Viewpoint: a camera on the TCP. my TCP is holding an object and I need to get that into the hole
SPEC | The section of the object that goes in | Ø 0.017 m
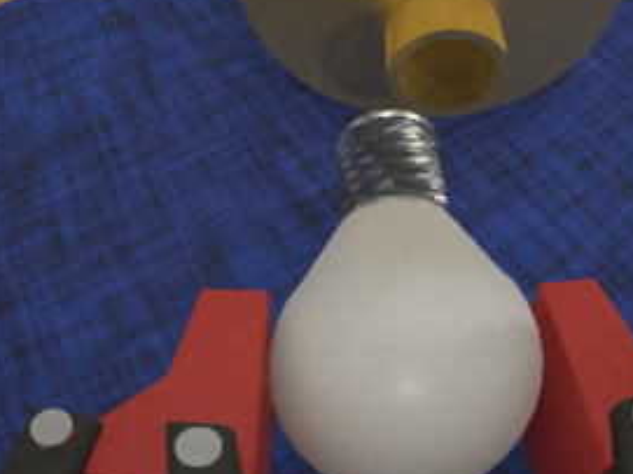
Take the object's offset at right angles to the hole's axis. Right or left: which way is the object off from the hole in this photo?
It's off to the left.
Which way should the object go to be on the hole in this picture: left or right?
right
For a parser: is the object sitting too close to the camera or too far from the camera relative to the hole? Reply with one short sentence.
It is too far from the camera.
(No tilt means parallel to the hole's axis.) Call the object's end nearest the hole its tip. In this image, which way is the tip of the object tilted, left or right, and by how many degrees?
Left, 3.1 degrees
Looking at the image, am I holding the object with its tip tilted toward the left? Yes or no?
Yes
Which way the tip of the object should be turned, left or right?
It should be turned to the right.
